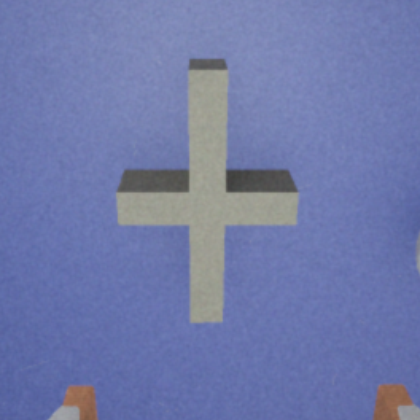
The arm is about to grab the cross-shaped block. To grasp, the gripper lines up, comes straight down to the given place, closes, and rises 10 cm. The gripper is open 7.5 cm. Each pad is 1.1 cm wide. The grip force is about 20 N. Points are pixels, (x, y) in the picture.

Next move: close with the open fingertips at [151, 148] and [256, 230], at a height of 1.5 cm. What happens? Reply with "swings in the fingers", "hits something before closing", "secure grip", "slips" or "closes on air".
secure grip
